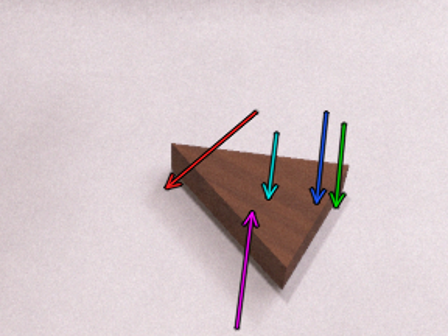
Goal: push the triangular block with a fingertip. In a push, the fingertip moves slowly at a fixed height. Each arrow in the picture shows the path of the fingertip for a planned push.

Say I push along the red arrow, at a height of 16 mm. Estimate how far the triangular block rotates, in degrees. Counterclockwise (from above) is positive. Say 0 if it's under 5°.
29
